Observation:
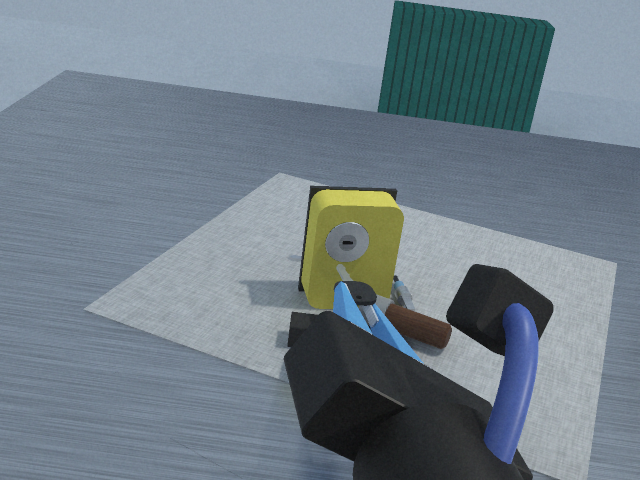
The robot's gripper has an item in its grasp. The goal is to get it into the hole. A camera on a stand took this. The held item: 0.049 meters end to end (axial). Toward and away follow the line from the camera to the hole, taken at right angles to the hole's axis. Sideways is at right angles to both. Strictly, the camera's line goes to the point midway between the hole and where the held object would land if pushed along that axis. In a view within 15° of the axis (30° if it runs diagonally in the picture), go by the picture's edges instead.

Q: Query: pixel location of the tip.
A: (340, 265)
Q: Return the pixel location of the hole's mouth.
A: (347, 242)
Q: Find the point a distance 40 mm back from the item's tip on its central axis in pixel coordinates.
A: (356, 296)
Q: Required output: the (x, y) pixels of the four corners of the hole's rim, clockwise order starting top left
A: (342, 241), (353, 241), (352, 244), (342, 244)
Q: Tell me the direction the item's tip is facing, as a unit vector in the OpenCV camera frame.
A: [-0.24, -0.45, 0.86]
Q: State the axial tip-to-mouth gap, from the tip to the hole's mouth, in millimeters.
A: 23.0 mm
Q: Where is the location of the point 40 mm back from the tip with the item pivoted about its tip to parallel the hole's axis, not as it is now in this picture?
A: (353, 296)
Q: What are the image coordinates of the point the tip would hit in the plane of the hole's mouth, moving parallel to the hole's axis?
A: (333, 249)
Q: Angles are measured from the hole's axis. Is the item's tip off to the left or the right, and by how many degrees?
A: The left, 3°
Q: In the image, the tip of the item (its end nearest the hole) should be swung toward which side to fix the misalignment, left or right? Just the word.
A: right
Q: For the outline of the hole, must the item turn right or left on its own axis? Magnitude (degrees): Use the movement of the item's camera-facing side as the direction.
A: Hard to tell from this view: somewhere between 19° left and 10° right. I'd look again from closer, or from another side.
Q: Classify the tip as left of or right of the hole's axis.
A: left
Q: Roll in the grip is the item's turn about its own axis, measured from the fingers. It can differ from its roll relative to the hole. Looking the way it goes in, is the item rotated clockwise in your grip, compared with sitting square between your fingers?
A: No
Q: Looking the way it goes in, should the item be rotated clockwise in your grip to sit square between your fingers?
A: Yes
